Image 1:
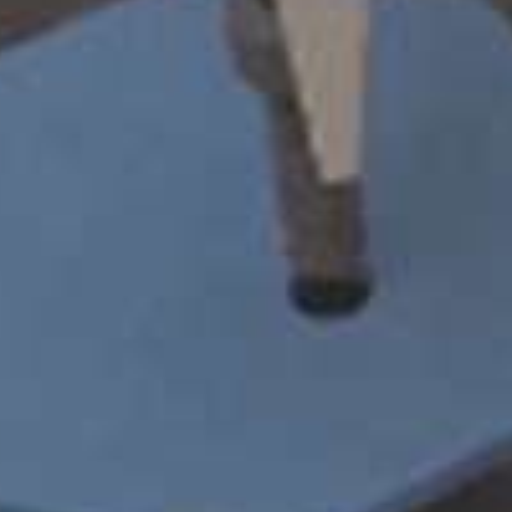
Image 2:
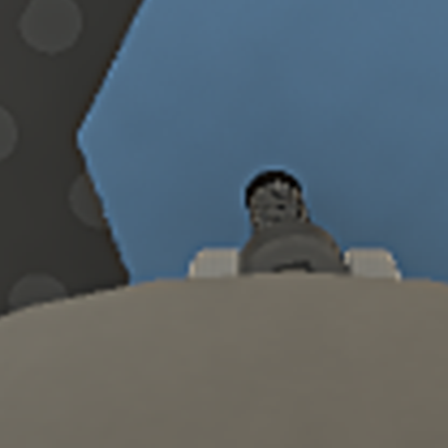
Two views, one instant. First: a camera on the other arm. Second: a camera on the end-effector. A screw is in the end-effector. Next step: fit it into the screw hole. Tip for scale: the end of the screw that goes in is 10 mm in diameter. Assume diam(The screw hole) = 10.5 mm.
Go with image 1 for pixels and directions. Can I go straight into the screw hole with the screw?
Yes. It's lined up and straight, so slide it straight in.

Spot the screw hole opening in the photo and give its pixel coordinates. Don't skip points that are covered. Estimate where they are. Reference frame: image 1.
(331, 285)

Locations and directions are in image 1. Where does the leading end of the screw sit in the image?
(326, 247)

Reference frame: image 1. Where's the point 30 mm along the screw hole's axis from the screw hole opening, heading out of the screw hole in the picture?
(308, 111)

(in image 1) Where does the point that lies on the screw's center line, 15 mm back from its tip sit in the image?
(315, 160)

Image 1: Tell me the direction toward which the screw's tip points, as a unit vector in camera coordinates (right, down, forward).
[0.03, 0.77, 0.64]

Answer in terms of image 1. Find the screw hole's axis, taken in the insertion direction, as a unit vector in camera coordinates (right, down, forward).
[0.03, 0.77, 0.64]

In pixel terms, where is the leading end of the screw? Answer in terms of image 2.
(276, 208)

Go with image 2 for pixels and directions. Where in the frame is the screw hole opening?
(273, 197)

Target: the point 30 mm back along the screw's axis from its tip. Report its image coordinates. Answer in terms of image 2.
(289, 261)

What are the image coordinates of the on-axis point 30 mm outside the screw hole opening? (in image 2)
(285, 248)

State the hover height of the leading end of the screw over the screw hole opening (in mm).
7 mm

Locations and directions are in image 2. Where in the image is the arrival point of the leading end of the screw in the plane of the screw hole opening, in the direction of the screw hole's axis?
(274, 198)

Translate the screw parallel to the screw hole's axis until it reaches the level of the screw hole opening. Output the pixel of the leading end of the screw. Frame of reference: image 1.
(331, 285)
